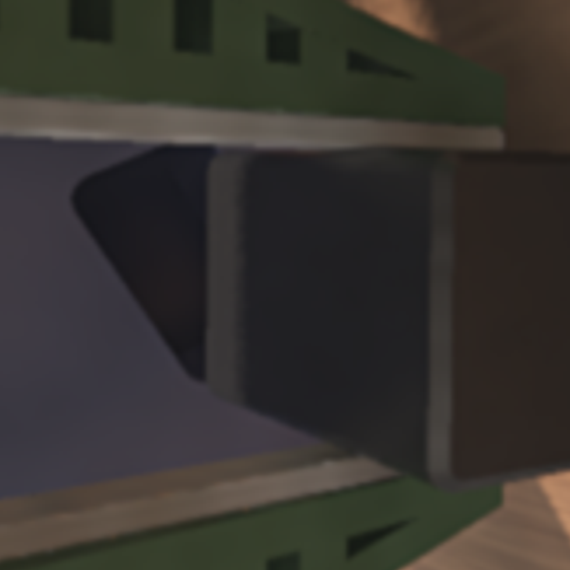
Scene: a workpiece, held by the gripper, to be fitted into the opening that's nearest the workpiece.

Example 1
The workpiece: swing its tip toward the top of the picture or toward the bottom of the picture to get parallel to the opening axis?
down
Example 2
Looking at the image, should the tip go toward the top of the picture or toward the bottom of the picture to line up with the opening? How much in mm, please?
0.7 mm up
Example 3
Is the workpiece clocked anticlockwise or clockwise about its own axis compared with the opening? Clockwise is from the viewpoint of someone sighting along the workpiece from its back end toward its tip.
clockwise
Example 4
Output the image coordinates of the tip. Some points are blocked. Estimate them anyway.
(280, 273)
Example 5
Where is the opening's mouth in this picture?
(203, 260)
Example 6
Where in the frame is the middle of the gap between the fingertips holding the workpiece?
(473, 289)
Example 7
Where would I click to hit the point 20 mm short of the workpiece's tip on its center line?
(384, 291)
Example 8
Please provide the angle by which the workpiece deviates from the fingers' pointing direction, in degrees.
78.4
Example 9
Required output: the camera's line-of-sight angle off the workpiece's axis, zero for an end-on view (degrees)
18.0
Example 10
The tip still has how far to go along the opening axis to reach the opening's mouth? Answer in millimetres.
Hard to tell from nearly end-on: about 13 to 26 mm. A look from the side would help.
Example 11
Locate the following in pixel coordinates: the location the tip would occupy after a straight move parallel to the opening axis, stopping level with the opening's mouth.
(221, 267)
